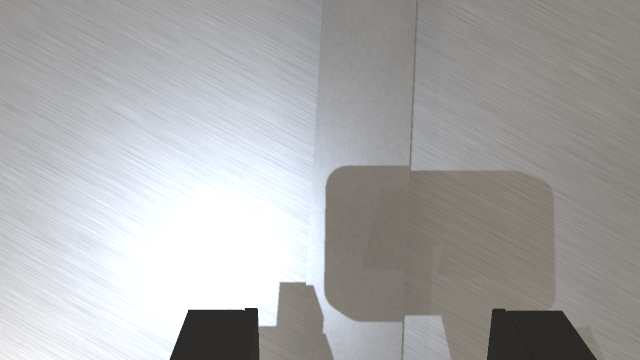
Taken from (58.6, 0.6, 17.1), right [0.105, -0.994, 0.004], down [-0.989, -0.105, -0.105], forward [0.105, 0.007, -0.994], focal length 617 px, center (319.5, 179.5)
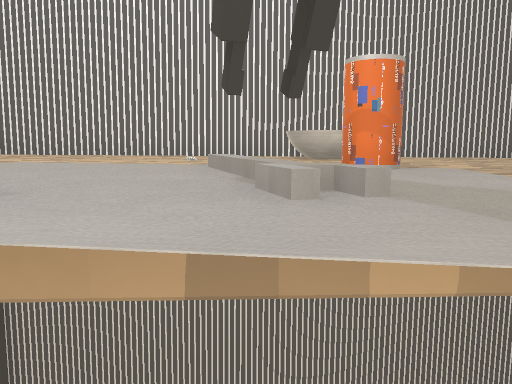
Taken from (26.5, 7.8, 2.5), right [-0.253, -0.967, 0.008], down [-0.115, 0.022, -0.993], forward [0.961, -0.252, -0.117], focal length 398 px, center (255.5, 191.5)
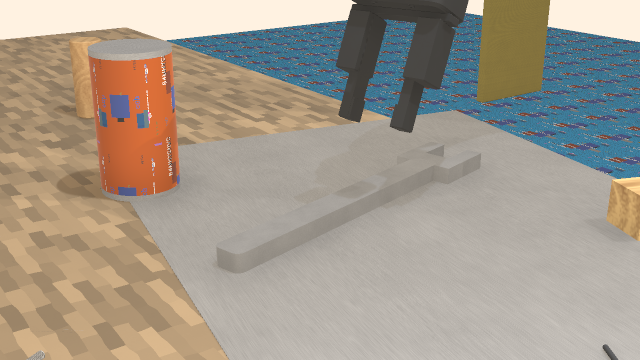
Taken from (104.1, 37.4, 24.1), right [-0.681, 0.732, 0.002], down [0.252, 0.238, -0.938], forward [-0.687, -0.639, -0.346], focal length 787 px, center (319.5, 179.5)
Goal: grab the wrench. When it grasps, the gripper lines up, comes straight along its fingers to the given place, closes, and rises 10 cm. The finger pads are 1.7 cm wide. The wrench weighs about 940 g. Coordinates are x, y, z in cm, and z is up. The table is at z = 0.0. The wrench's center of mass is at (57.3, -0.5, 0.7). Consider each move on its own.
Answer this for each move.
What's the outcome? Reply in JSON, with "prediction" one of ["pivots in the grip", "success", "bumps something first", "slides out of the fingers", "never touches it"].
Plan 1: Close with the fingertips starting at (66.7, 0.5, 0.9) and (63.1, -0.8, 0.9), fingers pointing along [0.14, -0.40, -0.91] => {"prediction": "bumps something first"}
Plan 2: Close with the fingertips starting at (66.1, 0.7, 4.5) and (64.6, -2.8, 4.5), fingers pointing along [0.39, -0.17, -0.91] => {"prediction": "never touches it"}
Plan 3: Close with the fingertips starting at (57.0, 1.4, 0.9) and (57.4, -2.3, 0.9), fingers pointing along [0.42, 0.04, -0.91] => {"prediction": "success"}
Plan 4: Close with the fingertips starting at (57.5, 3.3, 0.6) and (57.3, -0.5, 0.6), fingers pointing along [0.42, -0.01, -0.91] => {"prediction": "bumps something first"}
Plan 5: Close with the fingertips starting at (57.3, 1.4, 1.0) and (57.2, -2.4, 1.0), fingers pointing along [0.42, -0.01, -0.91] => {"prediction": "success"}
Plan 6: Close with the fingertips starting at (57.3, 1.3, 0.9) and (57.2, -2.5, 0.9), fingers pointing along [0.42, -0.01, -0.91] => {"prediction": "success"}
